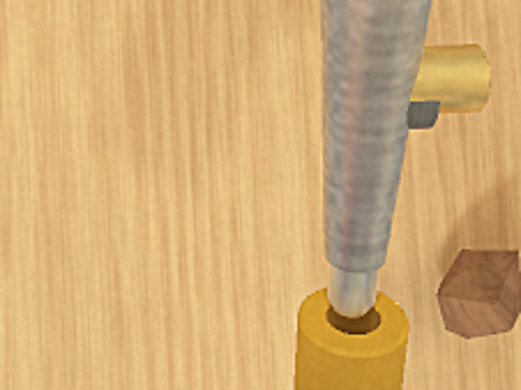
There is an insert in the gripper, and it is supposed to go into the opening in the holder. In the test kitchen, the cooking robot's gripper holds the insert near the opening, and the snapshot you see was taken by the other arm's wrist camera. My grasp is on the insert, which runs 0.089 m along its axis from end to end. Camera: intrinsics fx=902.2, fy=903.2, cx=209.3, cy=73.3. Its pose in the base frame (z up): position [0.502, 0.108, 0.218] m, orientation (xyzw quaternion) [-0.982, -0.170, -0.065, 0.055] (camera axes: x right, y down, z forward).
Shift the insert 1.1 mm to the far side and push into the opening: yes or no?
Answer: Yes. It's already straight, so go ahead.
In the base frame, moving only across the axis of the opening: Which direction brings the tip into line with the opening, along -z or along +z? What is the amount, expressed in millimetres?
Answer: 0.8 mm -z
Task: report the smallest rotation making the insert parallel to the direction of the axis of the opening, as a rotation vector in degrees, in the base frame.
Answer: [0, 0, 0]
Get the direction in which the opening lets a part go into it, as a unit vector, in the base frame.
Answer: [0.35, -0.80, -0.48]
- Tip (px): (350, 306)
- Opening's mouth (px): (353, 316)
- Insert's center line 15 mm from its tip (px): (362, 166)
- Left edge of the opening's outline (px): (326, 312)
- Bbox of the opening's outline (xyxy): [326, 298, 380, 334]
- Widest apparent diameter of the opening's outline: 55 px
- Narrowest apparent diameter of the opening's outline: 34 px
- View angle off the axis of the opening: 51 degrees
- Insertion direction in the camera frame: [0.00, 0.91, 0.41]
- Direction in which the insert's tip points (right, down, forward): [0.00, 0.91, 0.41]
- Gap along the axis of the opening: 2.0 mm
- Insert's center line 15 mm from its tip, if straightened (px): (362, 166)
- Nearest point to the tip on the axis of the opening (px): (354, 299)
